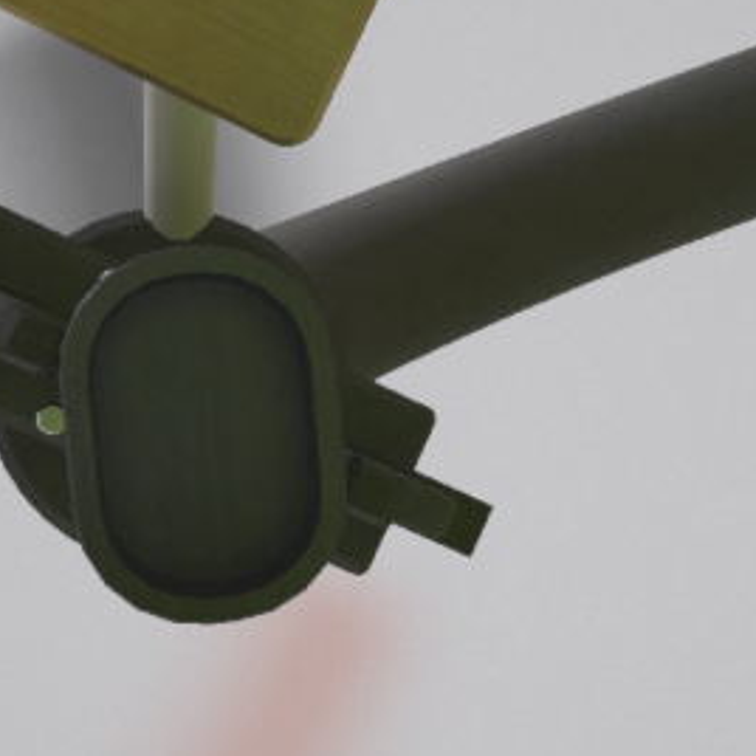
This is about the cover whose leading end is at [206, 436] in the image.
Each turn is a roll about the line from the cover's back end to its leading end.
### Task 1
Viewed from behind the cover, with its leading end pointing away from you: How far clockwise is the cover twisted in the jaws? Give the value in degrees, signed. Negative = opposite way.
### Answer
29.7
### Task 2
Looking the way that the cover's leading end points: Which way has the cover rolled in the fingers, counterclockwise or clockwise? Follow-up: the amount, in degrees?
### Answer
clockwise, 29.7°
